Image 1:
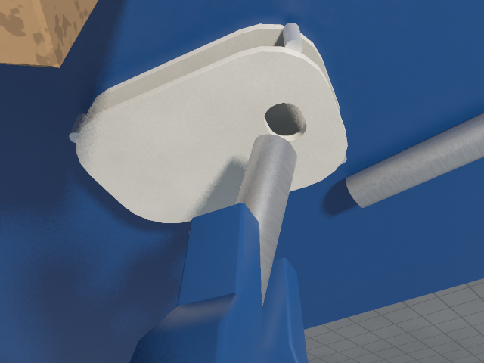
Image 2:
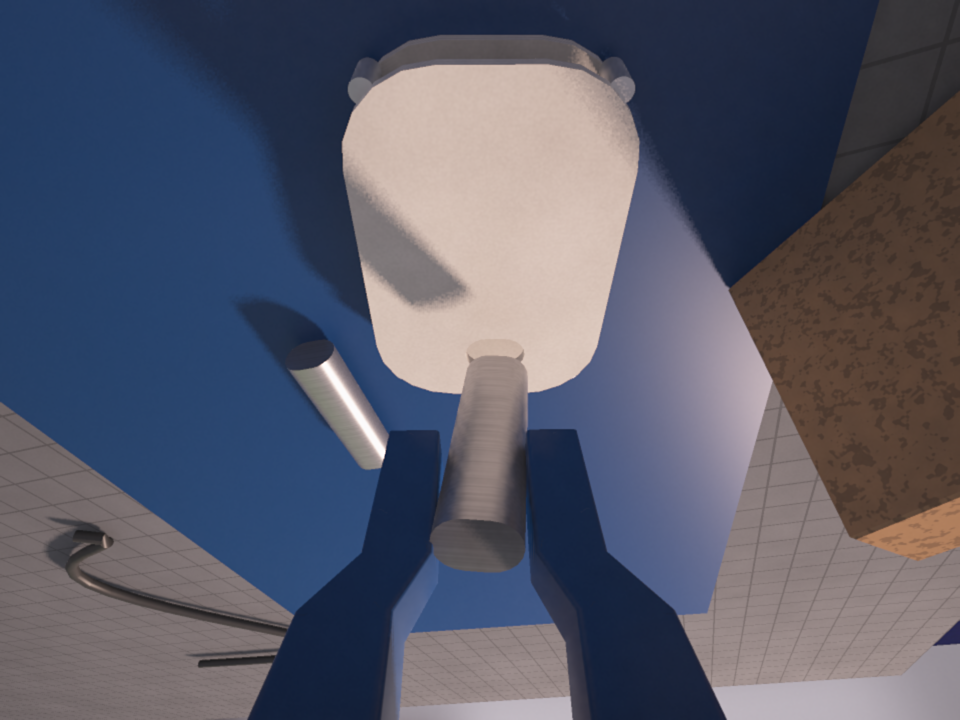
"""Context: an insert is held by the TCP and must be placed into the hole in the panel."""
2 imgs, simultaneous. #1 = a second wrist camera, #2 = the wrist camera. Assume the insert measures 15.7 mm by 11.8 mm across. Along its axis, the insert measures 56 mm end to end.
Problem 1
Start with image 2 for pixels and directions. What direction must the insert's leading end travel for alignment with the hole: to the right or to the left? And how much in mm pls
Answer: 0 mm

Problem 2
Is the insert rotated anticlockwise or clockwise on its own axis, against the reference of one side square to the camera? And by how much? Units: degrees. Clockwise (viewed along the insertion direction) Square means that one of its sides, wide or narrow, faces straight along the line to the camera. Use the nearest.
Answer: anticlockwise, 5°

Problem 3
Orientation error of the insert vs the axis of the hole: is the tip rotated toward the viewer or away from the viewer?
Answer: away

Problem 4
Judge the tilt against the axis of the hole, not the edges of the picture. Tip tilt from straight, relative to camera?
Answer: 19° away from the camera.

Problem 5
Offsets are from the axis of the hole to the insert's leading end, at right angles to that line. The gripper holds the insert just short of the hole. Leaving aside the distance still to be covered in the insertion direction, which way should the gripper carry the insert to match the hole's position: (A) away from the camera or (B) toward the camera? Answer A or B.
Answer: A

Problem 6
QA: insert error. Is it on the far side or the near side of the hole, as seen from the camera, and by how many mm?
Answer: Near side, 4 mm

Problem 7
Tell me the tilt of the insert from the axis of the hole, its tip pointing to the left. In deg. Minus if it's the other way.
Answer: -4

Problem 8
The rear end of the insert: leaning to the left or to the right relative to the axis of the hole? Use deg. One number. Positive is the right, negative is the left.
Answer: -4
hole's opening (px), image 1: (285, 123)
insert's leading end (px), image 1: (275, 150)
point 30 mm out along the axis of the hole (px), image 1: (293, 193)
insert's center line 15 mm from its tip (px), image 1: (264, 192)
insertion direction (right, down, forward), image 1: [0.00, -0.73, 0.68]
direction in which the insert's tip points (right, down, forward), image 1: [0.26, -0.84, 0.48]
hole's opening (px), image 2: (494, 354)
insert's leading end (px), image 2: (496, 376)
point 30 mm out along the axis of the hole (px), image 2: (497, 447)
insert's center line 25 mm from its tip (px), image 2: (490, 434)
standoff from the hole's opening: 11 mm
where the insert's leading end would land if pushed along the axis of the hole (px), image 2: (495, 344)
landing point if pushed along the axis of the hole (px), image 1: (274, 126)
